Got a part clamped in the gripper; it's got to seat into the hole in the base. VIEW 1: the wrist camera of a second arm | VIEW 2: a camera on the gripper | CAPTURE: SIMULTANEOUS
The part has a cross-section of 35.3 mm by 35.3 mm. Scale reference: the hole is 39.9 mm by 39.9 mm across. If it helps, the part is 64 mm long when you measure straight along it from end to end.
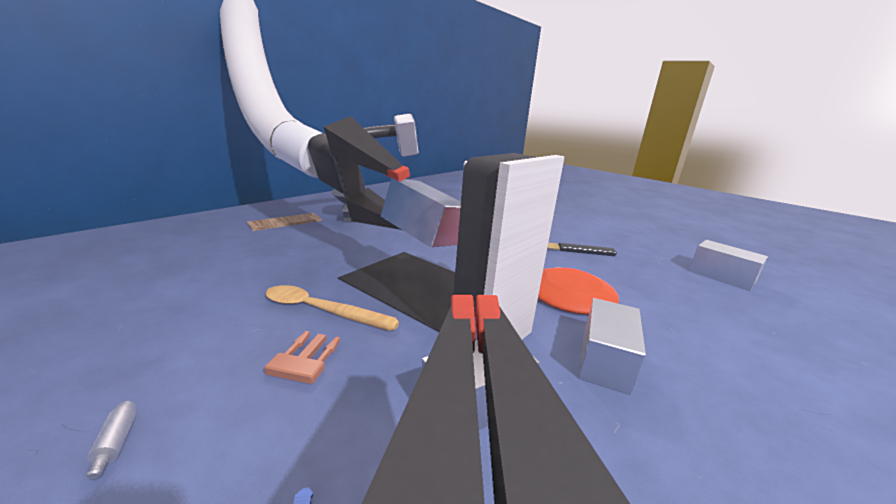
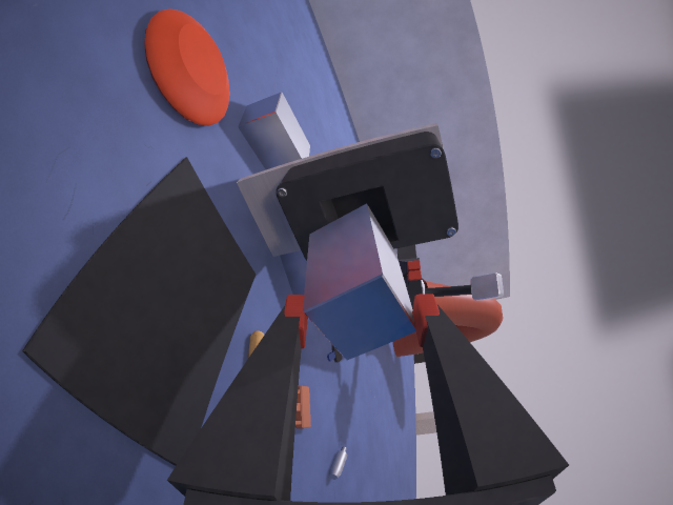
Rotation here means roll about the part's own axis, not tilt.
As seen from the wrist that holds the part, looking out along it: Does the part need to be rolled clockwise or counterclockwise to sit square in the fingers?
clockwise

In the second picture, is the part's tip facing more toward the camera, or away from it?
away
